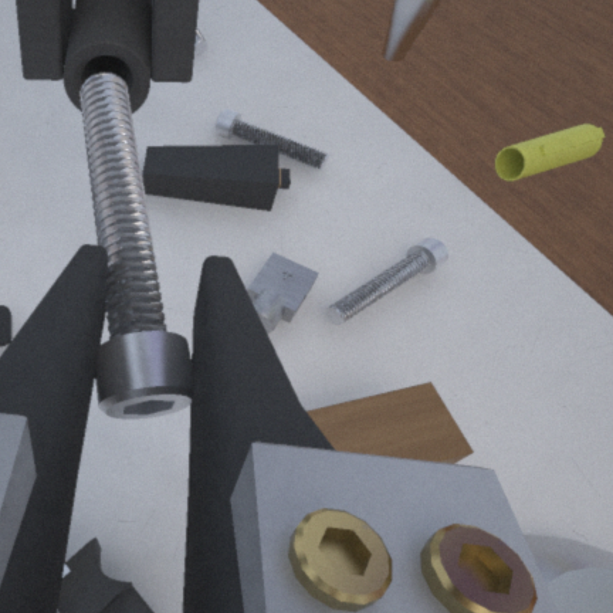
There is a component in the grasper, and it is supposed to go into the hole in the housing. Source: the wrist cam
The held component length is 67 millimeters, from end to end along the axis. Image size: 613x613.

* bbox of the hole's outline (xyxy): [80, 59, 132, 107]

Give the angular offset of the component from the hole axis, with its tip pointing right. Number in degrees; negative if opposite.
-10

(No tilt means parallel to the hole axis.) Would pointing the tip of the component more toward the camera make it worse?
Yes

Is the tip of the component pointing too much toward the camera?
Yes
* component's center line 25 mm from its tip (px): (117, 189)
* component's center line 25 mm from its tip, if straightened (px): (94, 180)
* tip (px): (103, 91)
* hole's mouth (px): (106, 84)

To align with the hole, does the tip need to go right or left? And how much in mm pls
0.5 mm right

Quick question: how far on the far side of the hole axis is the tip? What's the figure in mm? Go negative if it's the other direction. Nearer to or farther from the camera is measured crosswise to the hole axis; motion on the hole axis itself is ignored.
-2.5

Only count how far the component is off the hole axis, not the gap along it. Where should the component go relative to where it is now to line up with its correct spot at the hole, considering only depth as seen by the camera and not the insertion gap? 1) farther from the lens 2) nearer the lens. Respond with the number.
1
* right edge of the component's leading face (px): (126, 91)
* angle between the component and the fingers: 25 deg
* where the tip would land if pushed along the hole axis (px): (105, 73)
